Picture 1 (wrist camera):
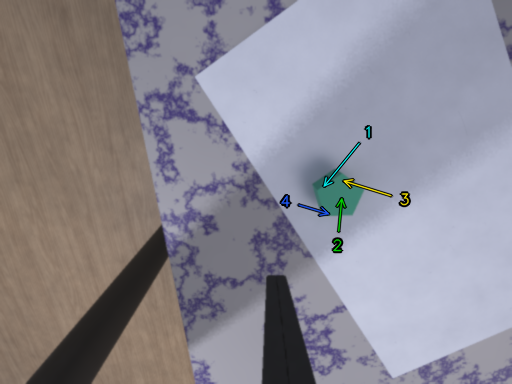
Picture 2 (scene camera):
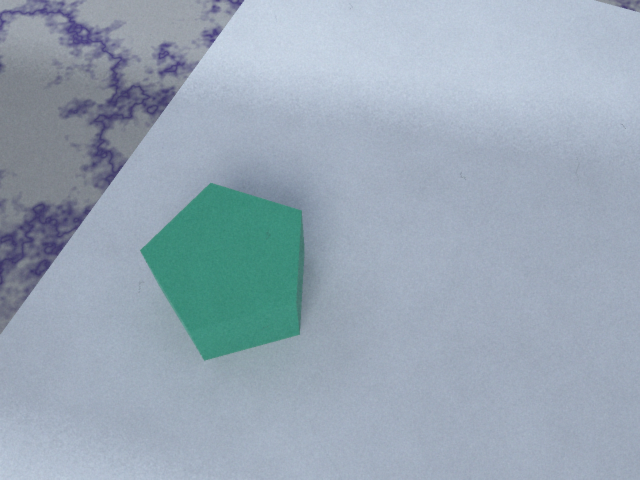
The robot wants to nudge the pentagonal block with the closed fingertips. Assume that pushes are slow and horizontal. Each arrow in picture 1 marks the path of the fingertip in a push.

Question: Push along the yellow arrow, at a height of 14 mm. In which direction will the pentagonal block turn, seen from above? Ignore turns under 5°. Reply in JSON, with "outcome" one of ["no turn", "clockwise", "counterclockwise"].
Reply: {"outcome": "counterclockwise"}
